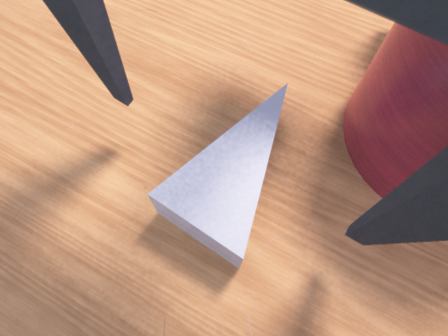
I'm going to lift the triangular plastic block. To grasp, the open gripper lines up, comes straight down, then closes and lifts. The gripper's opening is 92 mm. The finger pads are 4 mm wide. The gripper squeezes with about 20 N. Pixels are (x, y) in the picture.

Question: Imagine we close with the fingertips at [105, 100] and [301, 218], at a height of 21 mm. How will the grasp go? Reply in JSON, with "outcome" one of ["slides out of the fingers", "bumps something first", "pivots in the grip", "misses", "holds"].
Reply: {"outcome": "holds"}
